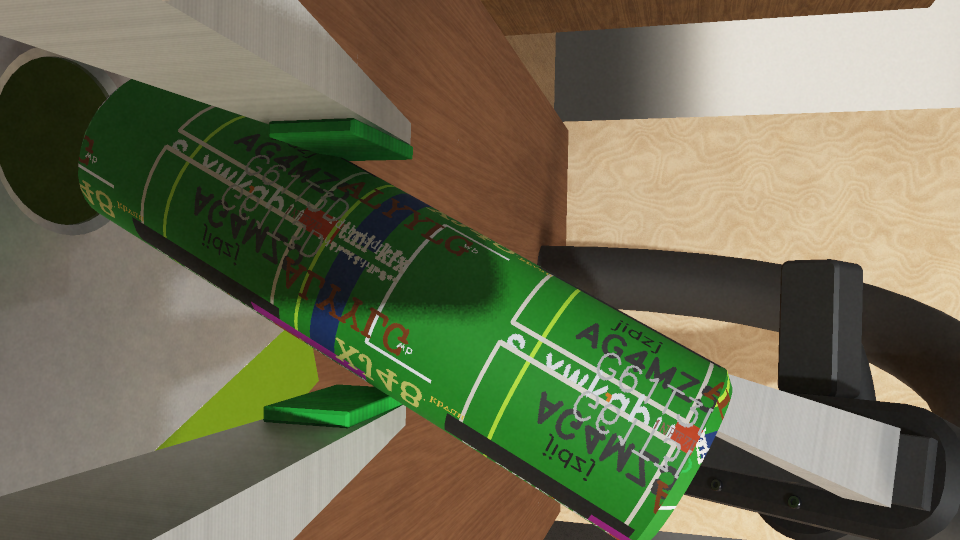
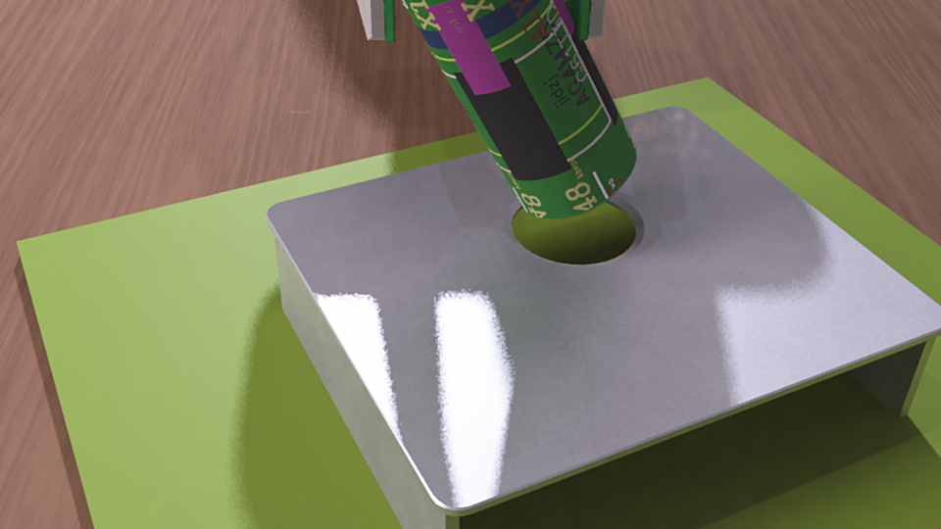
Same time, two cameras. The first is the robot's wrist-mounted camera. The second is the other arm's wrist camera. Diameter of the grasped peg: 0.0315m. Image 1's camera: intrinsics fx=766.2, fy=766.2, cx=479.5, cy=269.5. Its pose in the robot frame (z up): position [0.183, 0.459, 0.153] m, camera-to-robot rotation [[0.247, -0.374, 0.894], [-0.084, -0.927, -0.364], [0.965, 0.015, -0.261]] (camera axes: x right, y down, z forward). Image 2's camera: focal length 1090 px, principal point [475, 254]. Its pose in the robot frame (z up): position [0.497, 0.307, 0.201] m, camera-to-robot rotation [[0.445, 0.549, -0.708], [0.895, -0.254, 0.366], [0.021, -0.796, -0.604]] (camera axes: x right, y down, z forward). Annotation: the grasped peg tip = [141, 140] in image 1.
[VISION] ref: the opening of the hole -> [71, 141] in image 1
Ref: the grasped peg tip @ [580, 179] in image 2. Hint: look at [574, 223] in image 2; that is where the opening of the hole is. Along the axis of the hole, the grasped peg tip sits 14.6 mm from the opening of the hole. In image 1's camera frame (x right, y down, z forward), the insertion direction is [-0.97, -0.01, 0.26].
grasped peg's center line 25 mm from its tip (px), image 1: [243, 200]
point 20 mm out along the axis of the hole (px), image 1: [159, 138]
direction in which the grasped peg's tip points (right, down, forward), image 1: [-0.85, -0.48, 0.23]
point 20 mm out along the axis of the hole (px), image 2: [580, 157]
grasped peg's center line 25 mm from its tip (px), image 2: [538, 102]
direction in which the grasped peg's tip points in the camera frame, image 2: [0.45, 0.69, 0.57]
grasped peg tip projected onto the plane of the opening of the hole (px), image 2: [575, 227]
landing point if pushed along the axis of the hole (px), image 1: [78, 142]
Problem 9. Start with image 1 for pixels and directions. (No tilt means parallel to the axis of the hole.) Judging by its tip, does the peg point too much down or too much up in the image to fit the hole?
up
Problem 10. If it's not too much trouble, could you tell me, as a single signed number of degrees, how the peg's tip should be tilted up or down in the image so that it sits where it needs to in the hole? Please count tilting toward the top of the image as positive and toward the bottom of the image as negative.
-27°
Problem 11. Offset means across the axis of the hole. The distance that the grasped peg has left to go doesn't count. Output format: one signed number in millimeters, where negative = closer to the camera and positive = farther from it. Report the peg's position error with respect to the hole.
2
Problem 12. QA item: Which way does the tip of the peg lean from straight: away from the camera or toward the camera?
The tip leans 6° away from the camera.
